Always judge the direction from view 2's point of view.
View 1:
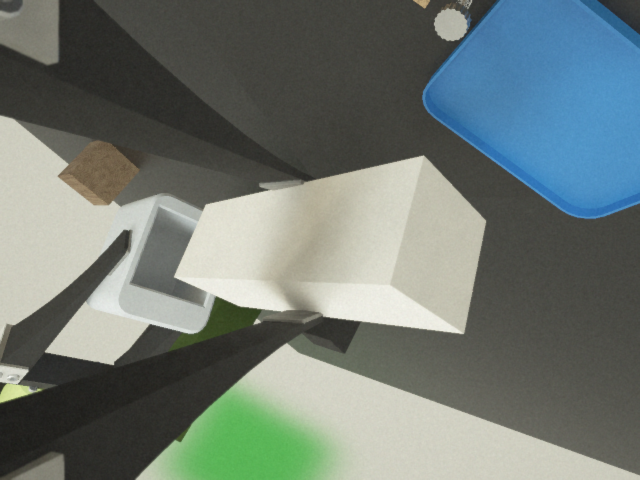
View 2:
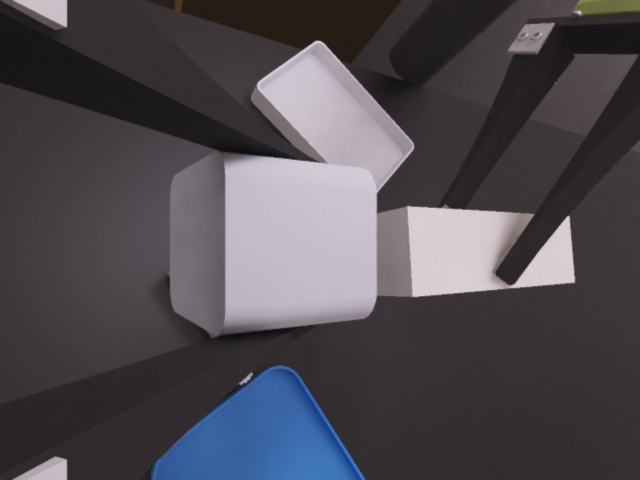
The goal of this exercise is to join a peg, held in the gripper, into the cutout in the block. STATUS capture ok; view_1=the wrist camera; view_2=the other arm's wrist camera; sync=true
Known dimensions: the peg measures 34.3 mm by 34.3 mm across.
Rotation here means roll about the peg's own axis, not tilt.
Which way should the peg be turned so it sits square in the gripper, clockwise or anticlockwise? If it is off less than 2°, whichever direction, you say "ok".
clockwise
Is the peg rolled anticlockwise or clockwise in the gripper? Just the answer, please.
anticlockwise
